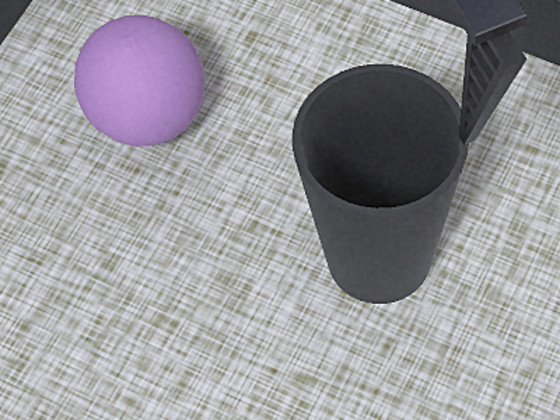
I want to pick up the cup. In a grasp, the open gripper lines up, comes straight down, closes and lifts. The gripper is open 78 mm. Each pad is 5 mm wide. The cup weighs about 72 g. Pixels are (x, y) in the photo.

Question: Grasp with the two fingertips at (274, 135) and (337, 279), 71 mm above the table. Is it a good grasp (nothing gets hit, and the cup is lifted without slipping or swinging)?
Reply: No
